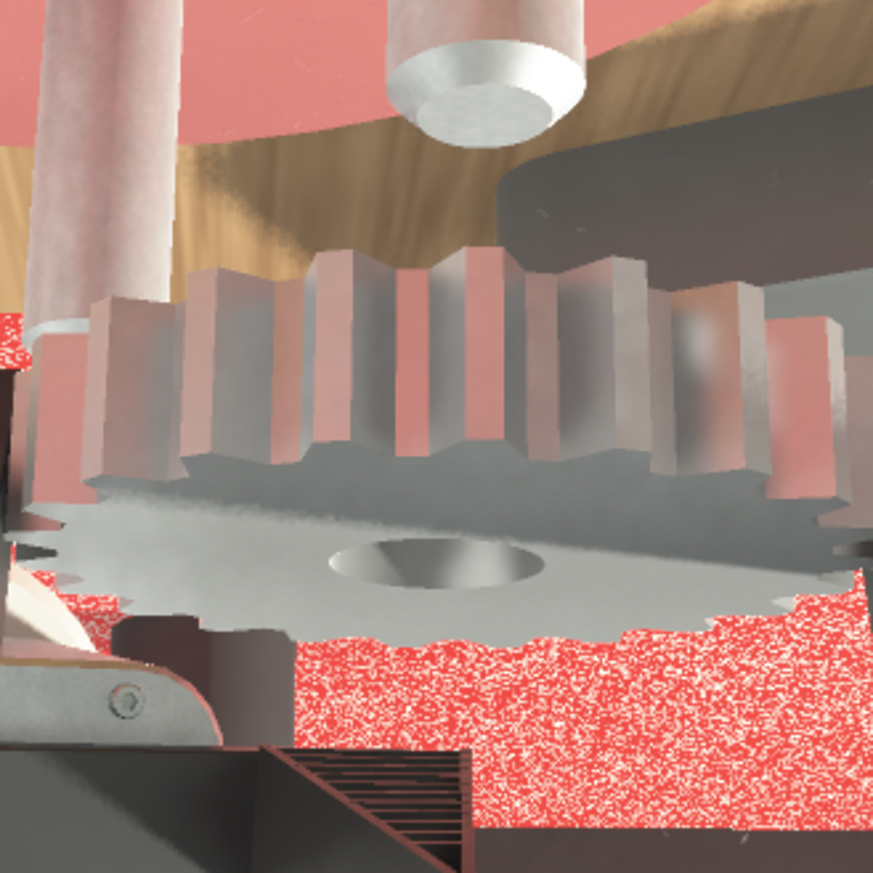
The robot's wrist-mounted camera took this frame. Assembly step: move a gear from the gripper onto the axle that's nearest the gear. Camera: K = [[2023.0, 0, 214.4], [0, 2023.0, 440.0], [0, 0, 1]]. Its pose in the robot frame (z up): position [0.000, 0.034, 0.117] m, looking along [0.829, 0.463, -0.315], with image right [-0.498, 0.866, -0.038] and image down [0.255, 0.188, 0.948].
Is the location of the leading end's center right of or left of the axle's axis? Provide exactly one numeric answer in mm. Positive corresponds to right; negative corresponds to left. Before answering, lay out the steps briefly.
Leading end at x=437, y=407, axle at x=485, y=116
Gap along the axis ≈ 19.5 mm
Pushed straight on, it lands at x=437, y=125
Its miss has a component of 47.1 px left
Scale that way ≈ 15.48 px/mm
Offset = 47.1 / 15.48 = 3.0 mm
Answer: -3.0
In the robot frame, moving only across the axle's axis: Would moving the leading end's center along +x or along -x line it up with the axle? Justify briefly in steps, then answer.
Move right ≈ 3.0 mm, along [-0.59, 0.80, 0.00]
Move farther from the camera ≈ -1.1 mm, along [0.80, 0.59, 0.00]
x: 3.0 × -0.59 + -1.1 × 0.8 = -2.7 mm
Answer: -x
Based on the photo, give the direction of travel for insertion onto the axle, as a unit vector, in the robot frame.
[0.00, 0.00, -1.00]
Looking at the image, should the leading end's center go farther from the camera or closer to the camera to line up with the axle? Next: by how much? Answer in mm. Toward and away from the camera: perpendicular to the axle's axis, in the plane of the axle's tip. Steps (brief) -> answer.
Leading end at x=437, y=407, axle at x=485, y=116
Gap along the axis ≈ 19.5 mm
Pushed straight on, it lands at x=437, y=125
Its miss has a component of 8.1 px farther from the camera
Scale that way ≈ 7.15 px/mm
Offset = 8.1 / 7.15 = 1.1 mm
Answer: Closer, 1.1 mm
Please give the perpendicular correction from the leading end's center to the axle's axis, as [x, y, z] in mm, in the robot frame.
[-2.7, 1.8, 0.0]
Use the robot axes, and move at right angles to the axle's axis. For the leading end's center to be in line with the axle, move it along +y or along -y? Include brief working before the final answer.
Move right ≈ 3.0 mm, along [-0.59, 0.80, 0.00]
Move farther from the camera ≈ -1.1 mm, along [0.80, 0.59, 0.00]
y: 3.0 × 0.8 + -1.1 × 0.59 = 1.8 mm
Answer: +y
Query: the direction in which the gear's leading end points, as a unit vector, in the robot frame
[-0.02, -0.01, -1.00]
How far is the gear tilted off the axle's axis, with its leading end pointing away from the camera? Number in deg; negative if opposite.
-1
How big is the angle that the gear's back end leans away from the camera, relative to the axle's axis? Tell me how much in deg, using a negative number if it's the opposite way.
+1
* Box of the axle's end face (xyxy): [416, 84, 554, 147]
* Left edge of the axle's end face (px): x=416, y=118
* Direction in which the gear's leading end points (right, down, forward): [0.04, -0.96, 0.29]
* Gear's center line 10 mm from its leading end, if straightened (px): x=436, y=562
